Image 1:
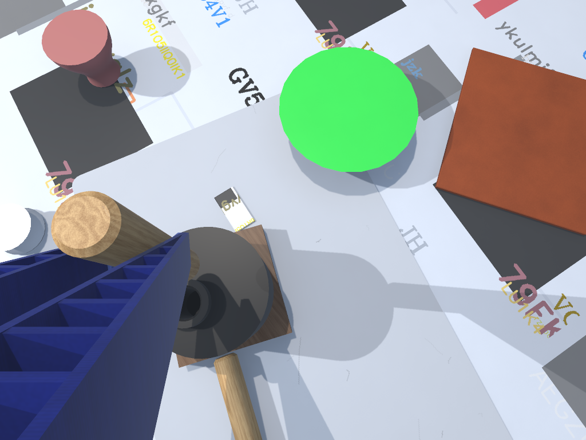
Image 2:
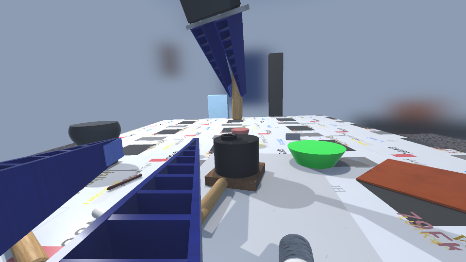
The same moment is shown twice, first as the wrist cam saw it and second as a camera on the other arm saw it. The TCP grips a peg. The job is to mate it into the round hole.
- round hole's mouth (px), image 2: (228,135)
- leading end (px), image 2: (237,119)
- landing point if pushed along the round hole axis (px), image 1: (195,269)
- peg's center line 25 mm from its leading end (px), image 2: (237,105)
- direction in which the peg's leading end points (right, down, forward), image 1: [-0.04, 0.24, 0.97]
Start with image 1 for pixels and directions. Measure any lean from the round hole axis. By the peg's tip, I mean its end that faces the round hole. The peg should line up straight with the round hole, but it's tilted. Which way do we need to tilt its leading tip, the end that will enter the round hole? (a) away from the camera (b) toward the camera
b
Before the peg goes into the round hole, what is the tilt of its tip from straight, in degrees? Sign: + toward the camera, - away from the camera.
-2°
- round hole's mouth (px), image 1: (184,303)
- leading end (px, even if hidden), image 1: (183,265)
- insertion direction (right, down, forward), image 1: [0.00, 0.23, 0.97]
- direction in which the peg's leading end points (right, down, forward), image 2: [0.00, 0.98, 0.20]
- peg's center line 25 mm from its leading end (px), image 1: (169,259)
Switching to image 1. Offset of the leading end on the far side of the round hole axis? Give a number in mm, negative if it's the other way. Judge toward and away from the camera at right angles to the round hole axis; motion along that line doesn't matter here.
-2
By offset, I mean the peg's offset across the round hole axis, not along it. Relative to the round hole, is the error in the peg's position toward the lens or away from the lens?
Toward the lens
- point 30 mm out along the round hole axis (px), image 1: (166,303)
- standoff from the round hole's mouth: 25 mm
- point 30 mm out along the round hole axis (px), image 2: (228,117)
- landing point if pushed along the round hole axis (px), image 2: (237,133)
